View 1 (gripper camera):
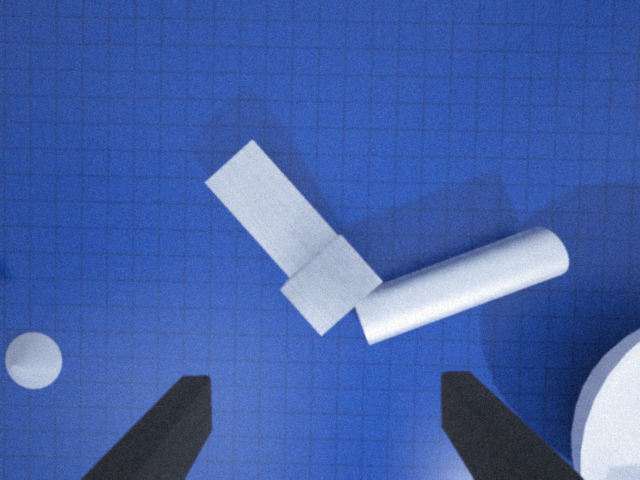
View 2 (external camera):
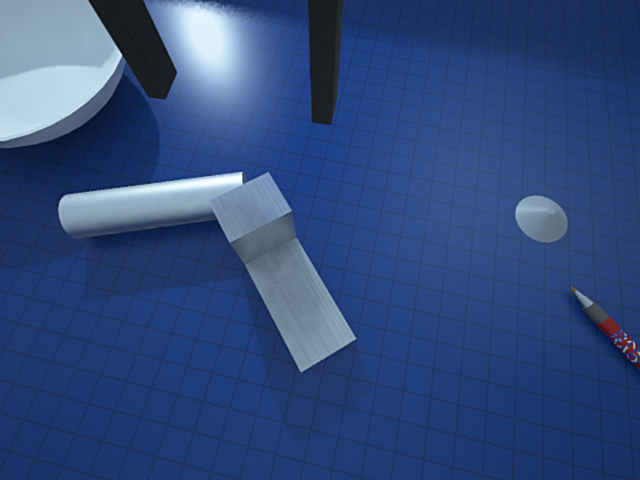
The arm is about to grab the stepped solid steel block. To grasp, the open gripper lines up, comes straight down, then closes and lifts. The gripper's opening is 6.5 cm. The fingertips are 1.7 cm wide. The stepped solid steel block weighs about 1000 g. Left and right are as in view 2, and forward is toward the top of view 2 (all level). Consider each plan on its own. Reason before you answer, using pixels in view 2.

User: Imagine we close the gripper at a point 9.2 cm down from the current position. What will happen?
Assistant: Open fingertips: (224, 188) and (316, 203)
Their height above the table: 3.5 cm
Way in: clear.
The fingers overlap it by 2.7 cm from their tips.
They meet a corner or a slope.
That's too steep for friction to hold.
Answer: It slips out as the fingers close.

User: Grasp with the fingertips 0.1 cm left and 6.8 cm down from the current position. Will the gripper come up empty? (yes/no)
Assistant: Open fingertips: (214, 169) and (315, 186)
Their height above the table: 5.9 cm
Way in: clear.
The fingers overlap it by 0.2 cm from their tips.
They meet a corner or a slope.
That's too steep for friction to hold.
Answer: yes

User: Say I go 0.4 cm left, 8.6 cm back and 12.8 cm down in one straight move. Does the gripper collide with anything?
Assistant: Path of the gripper's tip: (243, 98) to (266, 328)
Height above the table: 12.7 cm to -0.1 cm
After 13.2 cm, a finger hits the stepped solid steel block at (324, 307).
Answer: Yes.

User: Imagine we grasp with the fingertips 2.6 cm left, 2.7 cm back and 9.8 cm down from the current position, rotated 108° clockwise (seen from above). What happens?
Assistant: Open fingertips: (202, 276) and (256, 198)
Their height above the table: 2.9 cm
Way in: a finger hits the stepped solid steel block at (258, 177).
Answer: A finger hits the stepped solid steel block on the way in.

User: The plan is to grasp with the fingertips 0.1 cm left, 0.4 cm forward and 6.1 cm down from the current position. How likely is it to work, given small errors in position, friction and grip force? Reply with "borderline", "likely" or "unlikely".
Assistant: Open fingertips: (211, 158) and (314, 175)
Their height above the table: 6.6 cm
Way in: clear.
Between the pads: nothing. They close 0.4 cm short of it.
Answer: unlikely

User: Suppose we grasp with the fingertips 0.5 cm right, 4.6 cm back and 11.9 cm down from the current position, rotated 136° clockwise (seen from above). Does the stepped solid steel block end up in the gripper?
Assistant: Open fingertips: (238, 295) and (316, 247)
Their height above the table: 0.8 cm
Way in: clear.
The fingers overlap it by 0.9 cm from their tips.
Width at the pads: 4.1 cm
Once gripped, the pads press on it head-on.
Weight: about 1000 g
Center of mass: (275, 259), 0.5 cm horizontally from the middle of where it's gripped
The pads can hold that.
Answer: Yes.
